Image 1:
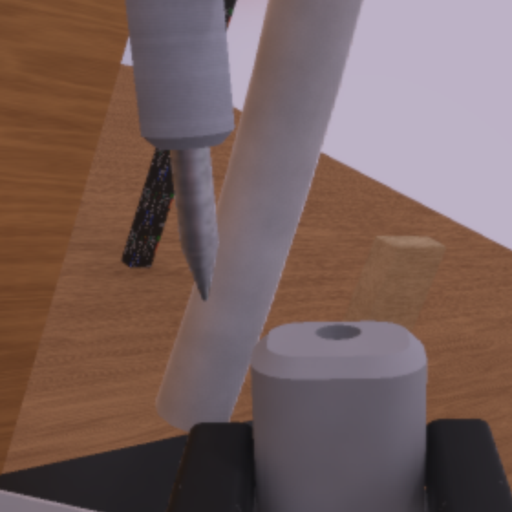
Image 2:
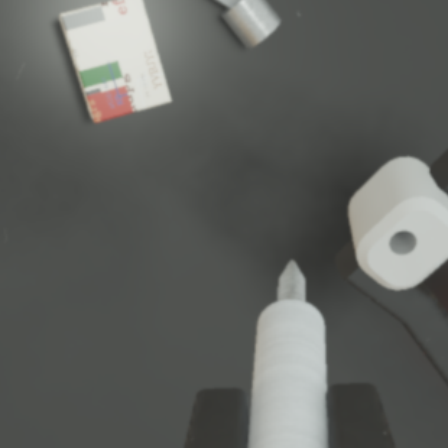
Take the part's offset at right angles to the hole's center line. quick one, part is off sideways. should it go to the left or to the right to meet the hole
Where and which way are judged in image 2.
to the right
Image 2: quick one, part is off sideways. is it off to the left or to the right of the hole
to the left
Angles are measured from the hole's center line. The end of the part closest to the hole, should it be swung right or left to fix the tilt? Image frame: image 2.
It should be swung left.
